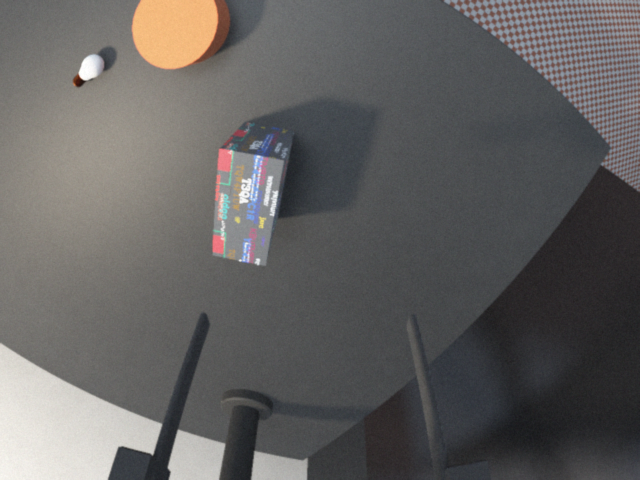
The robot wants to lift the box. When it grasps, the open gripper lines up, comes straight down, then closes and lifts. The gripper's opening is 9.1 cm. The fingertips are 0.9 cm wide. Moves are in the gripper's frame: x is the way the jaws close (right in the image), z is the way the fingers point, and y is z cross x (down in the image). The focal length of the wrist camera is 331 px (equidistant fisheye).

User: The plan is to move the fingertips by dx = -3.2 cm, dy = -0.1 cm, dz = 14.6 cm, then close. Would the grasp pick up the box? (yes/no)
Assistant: yes
